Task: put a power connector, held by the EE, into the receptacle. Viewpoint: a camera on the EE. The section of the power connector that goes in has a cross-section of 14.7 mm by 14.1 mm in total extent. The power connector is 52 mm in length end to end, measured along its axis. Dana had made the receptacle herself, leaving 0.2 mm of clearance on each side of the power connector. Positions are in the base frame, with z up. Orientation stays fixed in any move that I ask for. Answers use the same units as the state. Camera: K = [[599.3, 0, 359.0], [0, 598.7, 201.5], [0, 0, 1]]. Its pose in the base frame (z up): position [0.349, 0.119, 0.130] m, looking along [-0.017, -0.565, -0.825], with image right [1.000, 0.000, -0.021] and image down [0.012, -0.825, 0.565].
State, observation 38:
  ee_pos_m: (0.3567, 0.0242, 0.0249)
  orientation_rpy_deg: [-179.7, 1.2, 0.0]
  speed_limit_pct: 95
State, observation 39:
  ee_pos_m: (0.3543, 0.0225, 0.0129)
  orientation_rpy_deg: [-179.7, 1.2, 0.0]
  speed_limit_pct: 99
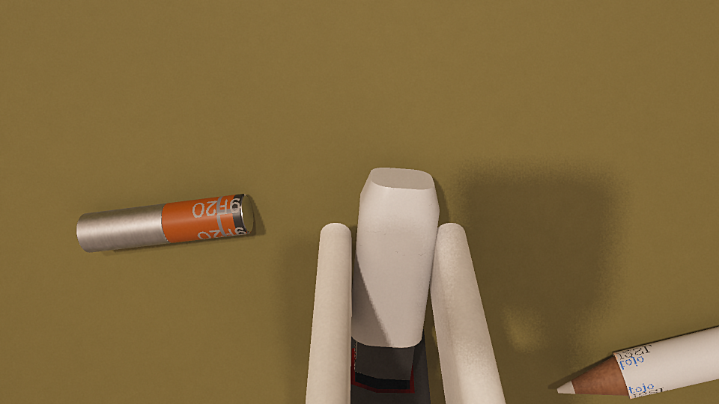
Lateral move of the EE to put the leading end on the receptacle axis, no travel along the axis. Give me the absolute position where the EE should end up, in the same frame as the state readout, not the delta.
(0.3546, 0.0225, 0.0115)
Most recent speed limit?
99%
